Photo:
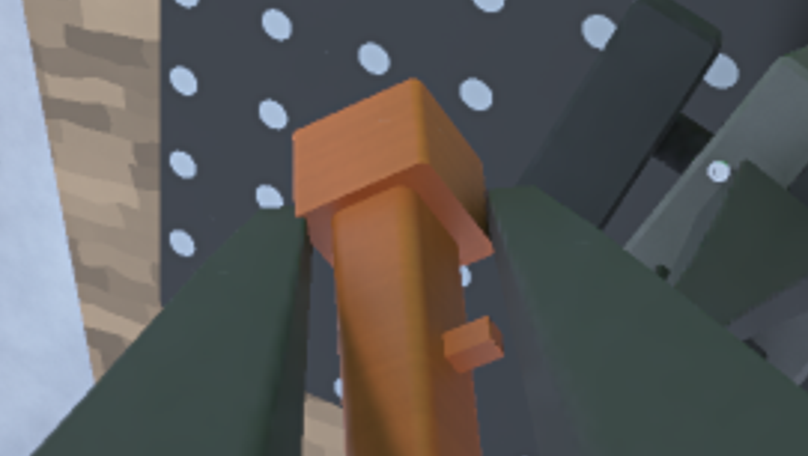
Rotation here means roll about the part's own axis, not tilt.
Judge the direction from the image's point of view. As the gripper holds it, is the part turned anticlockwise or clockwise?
Anticlockwise
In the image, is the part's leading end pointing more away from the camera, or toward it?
Away
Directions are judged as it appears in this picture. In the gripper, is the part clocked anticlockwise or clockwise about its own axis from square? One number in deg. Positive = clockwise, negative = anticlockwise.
-26
